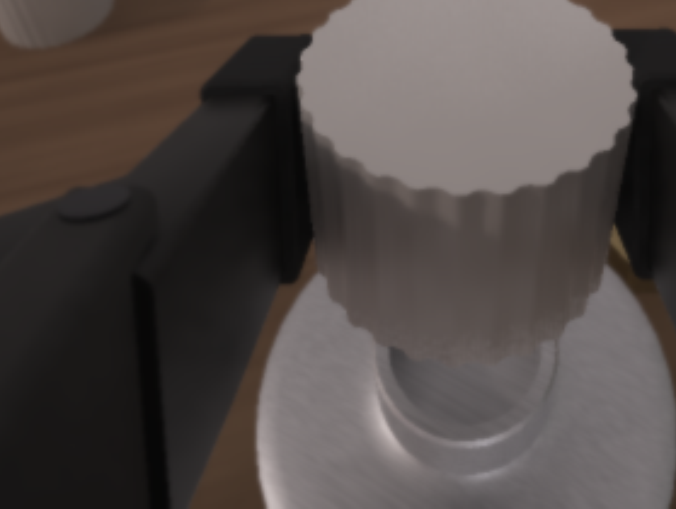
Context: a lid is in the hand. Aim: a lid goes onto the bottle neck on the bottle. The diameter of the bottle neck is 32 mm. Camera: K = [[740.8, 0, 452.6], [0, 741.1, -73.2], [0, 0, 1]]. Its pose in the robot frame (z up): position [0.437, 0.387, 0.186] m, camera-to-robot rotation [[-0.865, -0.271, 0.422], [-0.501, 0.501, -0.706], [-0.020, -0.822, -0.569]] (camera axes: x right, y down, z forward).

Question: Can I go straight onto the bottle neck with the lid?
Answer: Not yet. Swing the lid's upper end 2 deg left and 6 deg closer to the camera, pivoting on its leading end. Move the lid 6 mm farther from the camera. Then guide it straight on.

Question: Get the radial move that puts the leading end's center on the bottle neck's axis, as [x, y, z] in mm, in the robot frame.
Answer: [3.0, -5.6, 0.0]

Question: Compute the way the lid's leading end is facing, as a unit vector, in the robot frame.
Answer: [-0.02, 0.11, -0.99]

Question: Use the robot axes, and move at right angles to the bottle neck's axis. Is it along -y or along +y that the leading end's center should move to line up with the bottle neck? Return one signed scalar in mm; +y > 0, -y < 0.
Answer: -6
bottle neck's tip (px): [464, 339]
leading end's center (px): [460, 222]
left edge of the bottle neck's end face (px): [375, 340]
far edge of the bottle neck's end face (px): [462, 255]
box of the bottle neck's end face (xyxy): [375, 255, 555, 440]
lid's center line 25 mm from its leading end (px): [466, 72]
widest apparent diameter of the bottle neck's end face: 186 px
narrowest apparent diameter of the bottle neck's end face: 179 px
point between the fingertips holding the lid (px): [463, 117]
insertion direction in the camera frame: [0.02, 0.82, 0.57]
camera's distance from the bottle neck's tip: 14.4 cm
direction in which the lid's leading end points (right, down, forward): [-0.02, 0.88, 0.48]
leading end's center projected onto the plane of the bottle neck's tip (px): [464, 378]
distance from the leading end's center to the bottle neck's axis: 6 mm
